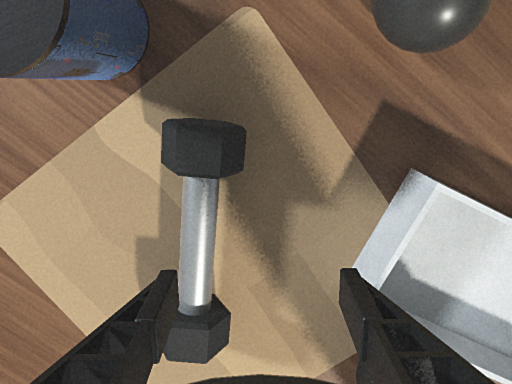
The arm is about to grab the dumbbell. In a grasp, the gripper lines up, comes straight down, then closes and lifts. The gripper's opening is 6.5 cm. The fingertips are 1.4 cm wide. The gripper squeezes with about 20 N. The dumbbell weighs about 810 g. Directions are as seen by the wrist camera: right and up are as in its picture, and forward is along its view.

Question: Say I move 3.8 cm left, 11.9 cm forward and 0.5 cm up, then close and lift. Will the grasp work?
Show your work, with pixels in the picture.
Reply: Open fingertips: (156, 240) and (249, 239)
Their height above the table: 1.9 cm
Way in: clear.
The fingers overlap it by 1.7 cm from their tips.
Width at the pads: 2.5 cm
Once gripped, the pads press on it about 5° from head-on.
Weight: about 810 g
Center of mass: (197, 241), 0.1 cm horizontally from the middle of where it's gripped
The pads can hold that.
Answer: Yes.

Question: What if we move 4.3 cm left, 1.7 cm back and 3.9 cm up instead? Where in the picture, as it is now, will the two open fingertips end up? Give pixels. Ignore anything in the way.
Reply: (50, 190) and (228, 188)

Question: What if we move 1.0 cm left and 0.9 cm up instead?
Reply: (154, 264) and (315, 262)
